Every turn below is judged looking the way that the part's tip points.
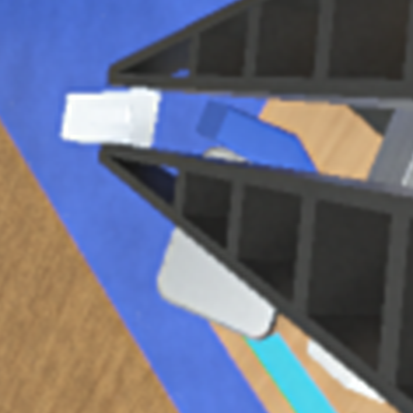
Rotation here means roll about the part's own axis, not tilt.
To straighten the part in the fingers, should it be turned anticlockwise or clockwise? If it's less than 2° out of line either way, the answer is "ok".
Anticlockwise
